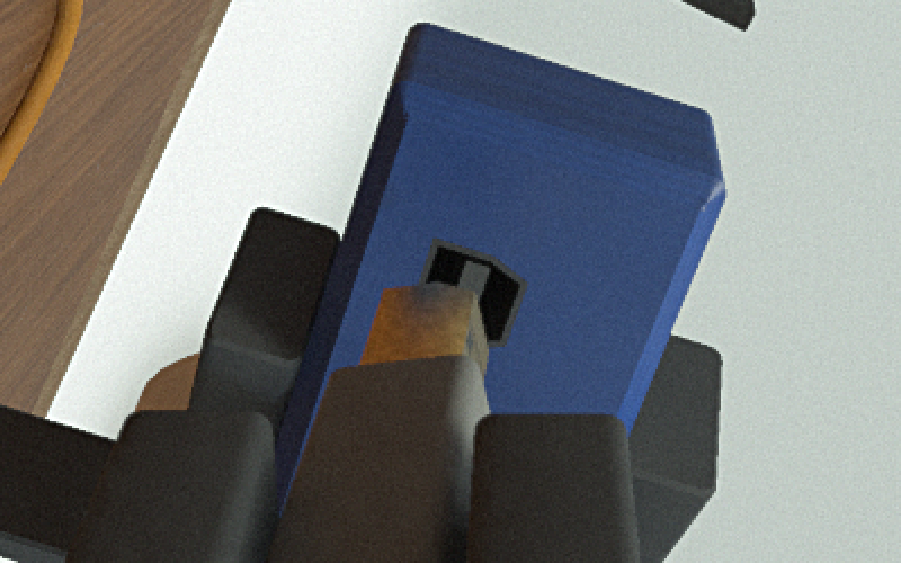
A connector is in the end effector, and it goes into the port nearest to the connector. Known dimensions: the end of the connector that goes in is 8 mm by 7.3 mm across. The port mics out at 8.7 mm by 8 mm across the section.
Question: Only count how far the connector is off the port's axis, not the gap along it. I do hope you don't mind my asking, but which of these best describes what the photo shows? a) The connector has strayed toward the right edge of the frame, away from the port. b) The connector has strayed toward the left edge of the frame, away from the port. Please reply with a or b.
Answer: b
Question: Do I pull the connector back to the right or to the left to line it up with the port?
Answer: right
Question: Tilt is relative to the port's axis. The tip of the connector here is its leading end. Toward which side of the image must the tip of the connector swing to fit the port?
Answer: Left
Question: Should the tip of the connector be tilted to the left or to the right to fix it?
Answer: The tip should be tilted to the left.
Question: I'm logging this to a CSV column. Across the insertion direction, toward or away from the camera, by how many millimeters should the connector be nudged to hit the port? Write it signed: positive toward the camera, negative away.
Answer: -3.7
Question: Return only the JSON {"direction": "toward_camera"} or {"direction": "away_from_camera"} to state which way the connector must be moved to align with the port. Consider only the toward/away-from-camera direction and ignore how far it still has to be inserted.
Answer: {"direction": "away_from_camera"}
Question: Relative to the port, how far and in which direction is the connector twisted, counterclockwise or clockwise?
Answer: It's twisted 29° counterclockwise.
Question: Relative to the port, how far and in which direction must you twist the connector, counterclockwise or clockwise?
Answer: Twist it 29° clockwise.
